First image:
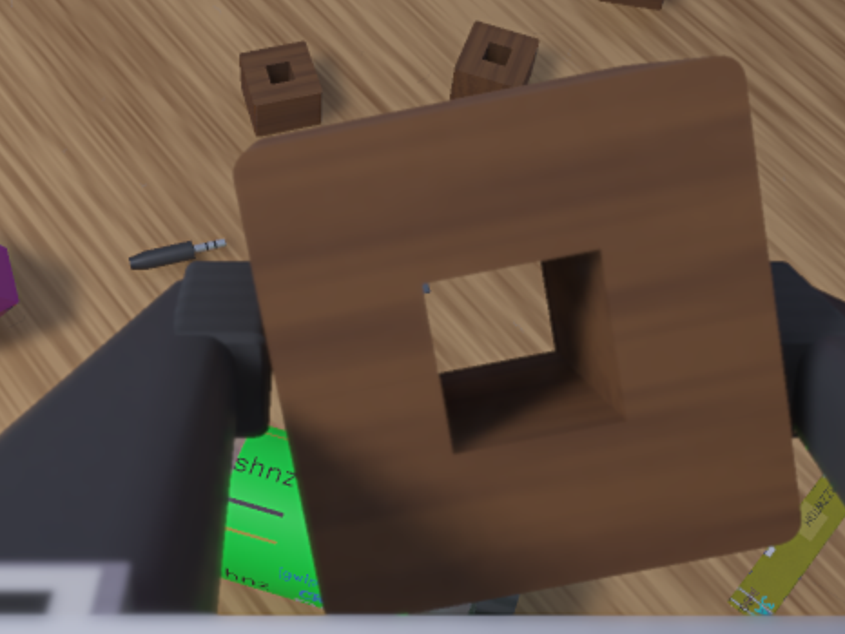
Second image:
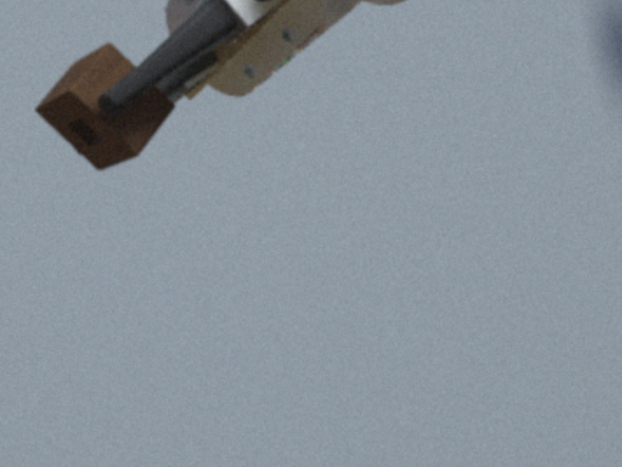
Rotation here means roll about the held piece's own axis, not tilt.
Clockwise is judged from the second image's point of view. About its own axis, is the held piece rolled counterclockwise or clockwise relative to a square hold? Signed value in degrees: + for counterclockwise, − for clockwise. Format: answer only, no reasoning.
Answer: -11

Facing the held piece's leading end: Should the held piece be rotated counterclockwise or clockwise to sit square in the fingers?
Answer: Counterclockwise

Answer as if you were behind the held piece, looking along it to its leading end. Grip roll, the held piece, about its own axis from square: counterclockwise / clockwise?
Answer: Counterclockwise

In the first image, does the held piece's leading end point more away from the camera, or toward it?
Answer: Away

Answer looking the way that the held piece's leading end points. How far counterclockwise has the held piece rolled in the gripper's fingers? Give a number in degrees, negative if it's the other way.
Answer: 11
